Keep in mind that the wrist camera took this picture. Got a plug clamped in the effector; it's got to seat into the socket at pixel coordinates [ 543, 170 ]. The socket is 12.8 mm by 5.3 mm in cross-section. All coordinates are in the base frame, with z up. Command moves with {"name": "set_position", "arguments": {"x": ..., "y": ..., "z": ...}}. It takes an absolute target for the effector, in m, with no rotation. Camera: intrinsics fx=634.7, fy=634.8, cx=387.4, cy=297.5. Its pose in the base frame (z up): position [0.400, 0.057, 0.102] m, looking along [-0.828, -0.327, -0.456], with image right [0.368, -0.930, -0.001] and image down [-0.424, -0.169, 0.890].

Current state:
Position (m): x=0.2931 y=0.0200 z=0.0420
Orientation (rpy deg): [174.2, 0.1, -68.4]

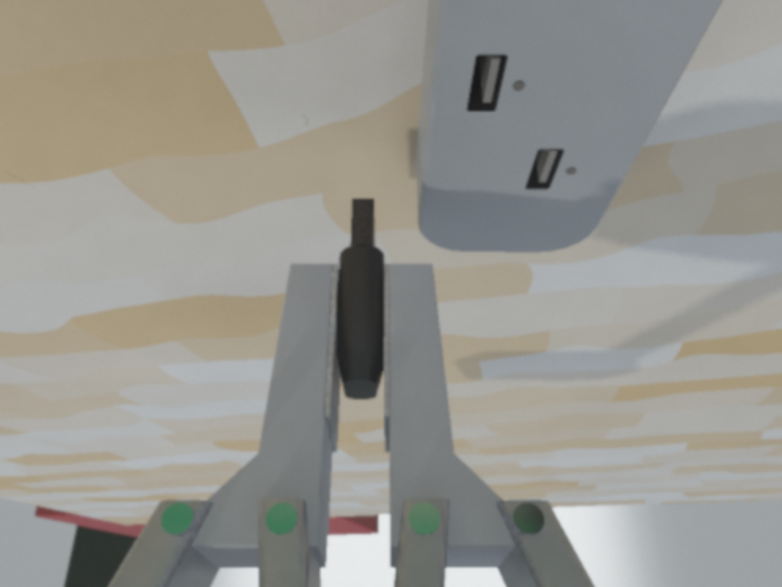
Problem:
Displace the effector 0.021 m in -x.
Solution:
{"name": "set_position", "arguments": {"x": 0.2721, "y": 0.0200, "z": 0.0420}}

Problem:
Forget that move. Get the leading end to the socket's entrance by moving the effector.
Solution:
{"name": "set_position", "arguments": {"x": 0.3147, "y": -0.0103, "z": 0.0374}}
